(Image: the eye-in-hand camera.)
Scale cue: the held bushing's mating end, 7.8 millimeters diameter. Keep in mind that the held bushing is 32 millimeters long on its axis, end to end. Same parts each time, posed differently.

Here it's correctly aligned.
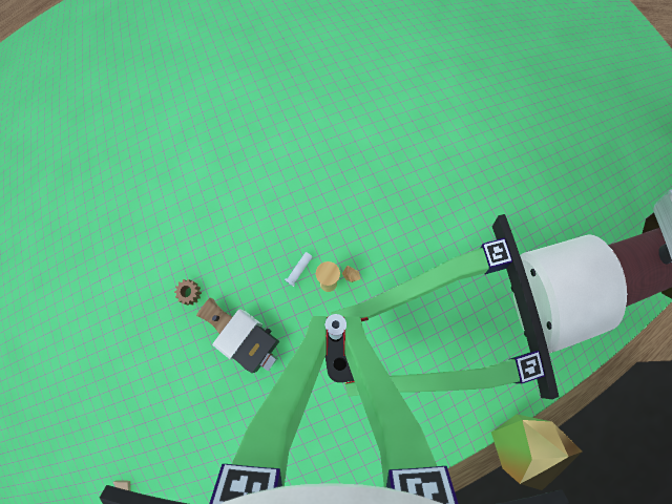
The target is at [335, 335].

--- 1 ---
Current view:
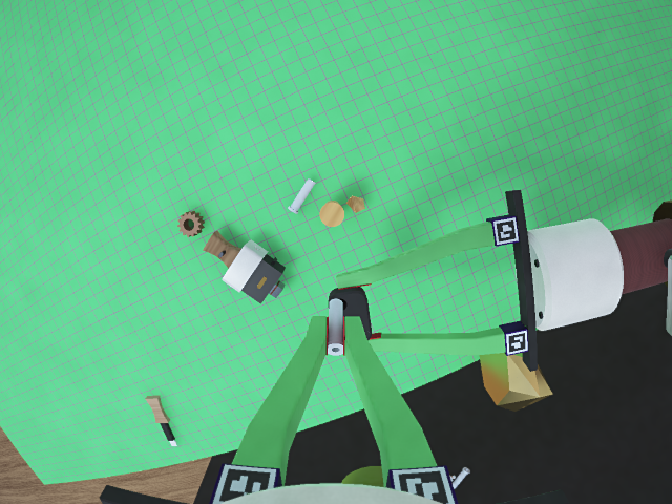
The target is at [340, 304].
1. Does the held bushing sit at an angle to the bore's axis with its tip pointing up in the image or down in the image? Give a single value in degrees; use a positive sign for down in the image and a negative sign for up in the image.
-33

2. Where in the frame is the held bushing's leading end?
[335, 303]

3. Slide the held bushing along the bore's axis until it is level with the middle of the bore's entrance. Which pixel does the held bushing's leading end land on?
[335, 292]

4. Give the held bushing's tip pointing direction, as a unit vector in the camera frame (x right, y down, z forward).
[0.00, -0.63, 0.78]

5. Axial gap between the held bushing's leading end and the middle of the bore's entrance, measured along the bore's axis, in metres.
Hard to tell from nearly end-on: about 0.0120 to 0.0380 m. A look from the side would settle it.

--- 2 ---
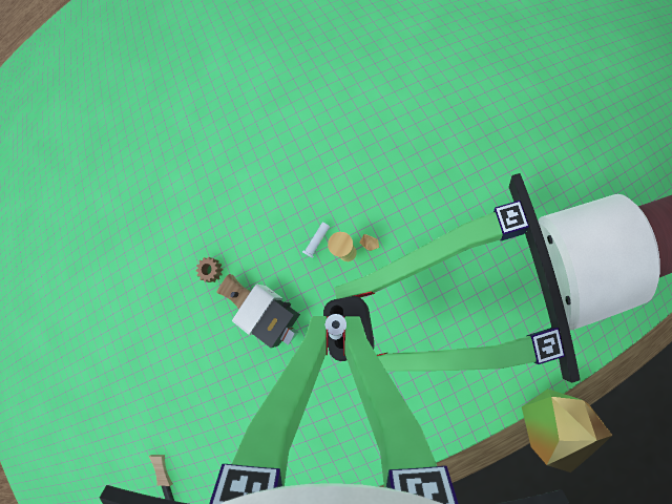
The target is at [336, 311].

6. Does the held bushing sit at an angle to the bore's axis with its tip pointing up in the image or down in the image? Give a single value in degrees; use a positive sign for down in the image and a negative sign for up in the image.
6

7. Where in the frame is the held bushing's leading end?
[335, 332]

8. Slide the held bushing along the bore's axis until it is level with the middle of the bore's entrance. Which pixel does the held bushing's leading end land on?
[336, 332]

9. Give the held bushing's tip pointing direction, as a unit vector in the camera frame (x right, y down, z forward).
[0.00, 0.35, 0.94]

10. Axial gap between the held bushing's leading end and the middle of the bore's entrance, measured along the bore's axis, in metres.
Hard to tell from nearly end-on: about 0.0000 to 0.0100 m. A look from the side would settle it.

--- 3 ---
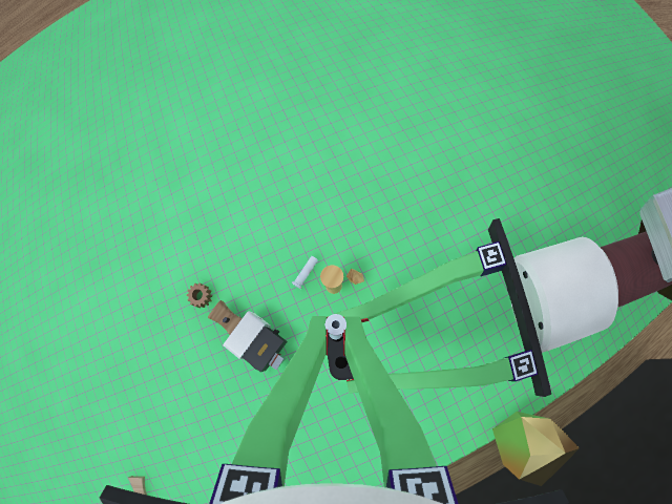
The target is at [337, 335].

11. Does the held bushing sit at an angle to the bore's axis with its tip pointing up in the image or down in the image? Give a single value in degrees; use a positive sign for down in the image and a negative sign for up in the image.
0

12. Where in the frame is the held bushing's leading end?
[335, 332]

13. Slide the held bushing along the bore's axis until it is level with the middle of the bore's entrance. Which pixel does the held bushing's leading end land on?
[337, 338]

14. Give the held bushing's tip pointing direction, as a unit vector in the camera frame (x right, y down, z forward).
[0.00, 0.35, 0.94]

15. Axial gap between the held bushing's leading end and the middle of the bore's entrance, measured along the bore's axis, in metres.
Hard to tell from nearly end-on: about 0.0110 to 0.0360 m. A look from the side would settle it.

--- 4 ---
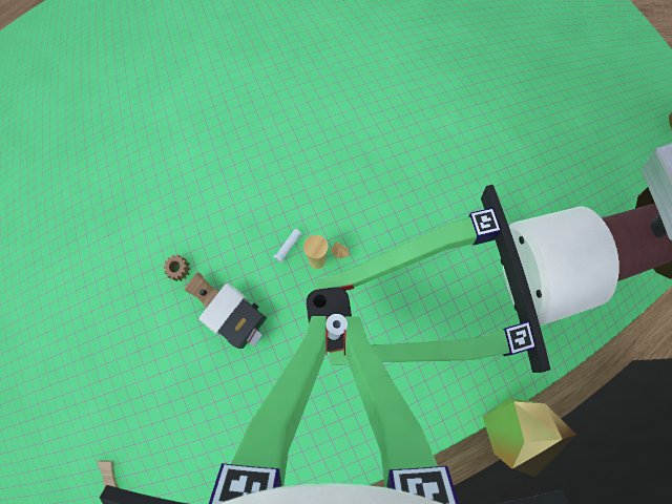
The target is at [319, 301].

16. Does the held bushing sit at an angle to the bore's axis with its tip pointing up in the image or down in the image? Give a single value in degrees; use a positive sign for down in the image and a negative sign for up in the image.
0

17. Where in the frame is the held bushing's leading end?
[333, 333]

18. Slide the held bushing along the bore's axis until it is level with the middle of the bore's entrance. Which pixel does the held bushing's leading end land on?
[333, 333]

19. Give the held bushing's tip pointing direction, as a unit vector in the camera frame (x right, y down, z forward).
[-0.05, 0.35, 0.93]

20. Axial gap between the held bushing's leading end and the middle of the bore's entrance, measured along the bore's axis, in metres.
Hard to tell from nearly end-on: about 0.0000 to 0.0120 m. A look from the side would settle it.

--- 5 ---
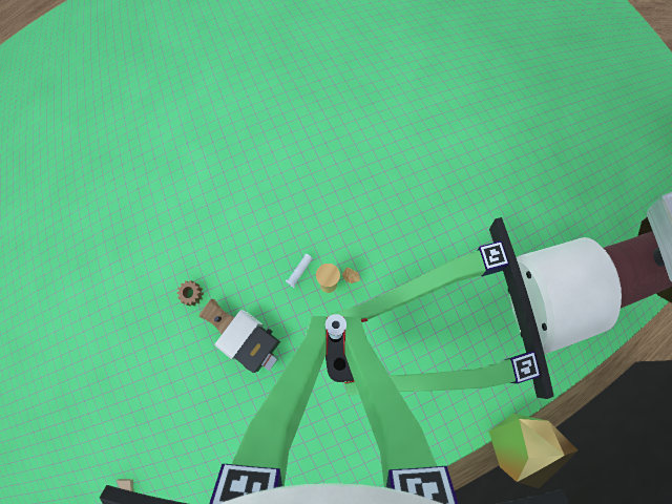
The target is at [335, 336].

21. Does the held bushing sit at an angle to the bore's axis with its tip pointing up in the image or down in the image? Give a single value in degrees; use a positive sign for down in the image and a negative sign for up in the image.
0

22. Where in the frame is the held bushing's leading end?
[335, 332]

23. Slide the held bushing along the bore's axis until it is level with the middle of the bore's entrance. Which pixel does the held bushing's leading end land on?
[335, 336]

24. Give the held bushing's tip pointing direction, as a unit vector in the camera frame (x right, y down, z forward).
[-0.01, 0.34, 0.94]

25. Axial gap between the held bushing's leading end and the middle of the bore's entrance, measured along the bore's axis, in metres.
Hard to tell from nearly end-on: about 0.0020 to 0.0270 m. A look from the side would settle it.

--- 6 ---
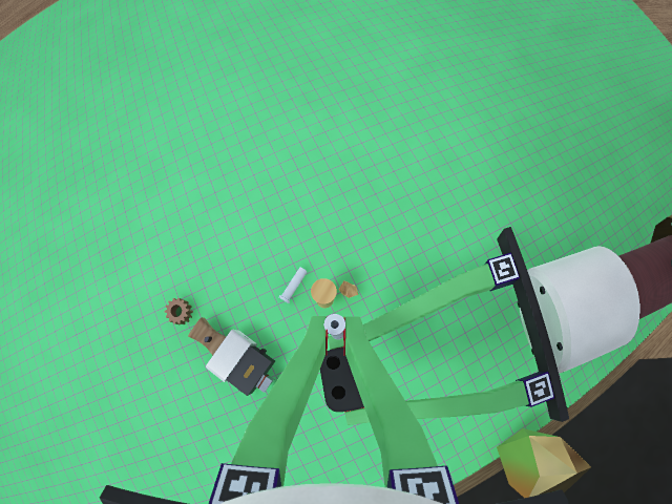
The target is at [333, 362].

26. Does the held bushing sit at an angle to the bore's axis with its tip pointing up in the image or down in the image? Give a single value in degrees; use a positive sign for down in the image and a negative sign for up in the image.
0

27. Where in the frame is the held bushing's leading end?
[337, 333]

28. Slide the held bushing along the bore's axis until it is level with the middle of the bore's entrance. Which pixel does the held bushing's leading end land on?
[337, 333]

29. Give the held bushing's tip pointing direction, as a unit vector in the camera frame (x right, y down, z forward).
[0.05, 0.35, 0.94]

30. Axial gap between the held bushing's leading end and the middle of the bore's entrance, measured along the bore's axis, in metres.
Hard to tell from nearly end-on: about 0.0000 to 0.0090 m. A look from the side would settle it.

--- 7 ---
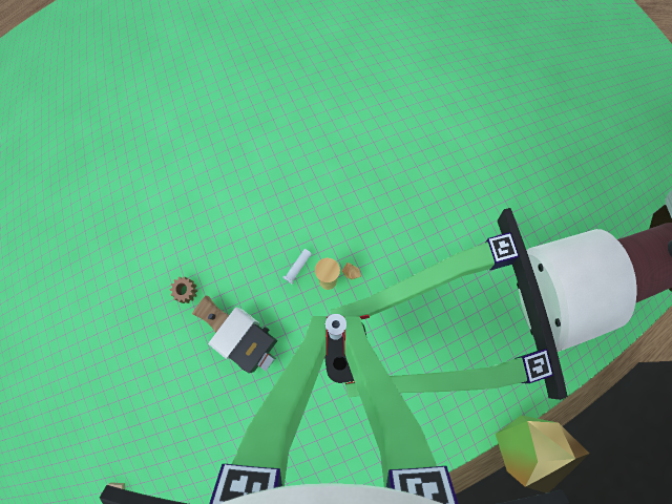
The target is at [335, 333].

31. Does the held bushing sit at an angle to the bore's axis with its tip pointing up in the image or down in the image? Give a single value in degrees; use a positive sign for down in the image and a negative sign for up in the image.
0

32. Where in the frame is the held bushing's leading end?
[335, 333]

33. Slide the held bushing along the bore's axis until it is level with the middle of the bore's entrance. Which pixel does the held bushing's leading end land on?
[335, 333]

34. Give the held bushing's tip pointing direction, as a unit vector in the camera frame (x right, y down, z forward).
[-0.01, 0.35, 0.94]

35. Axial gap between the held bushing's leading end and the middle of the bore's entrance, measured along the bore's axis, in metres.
Hard to tell from nearly end-on: about 0.0000 to 0.0100 m. A look from the side would settle it.
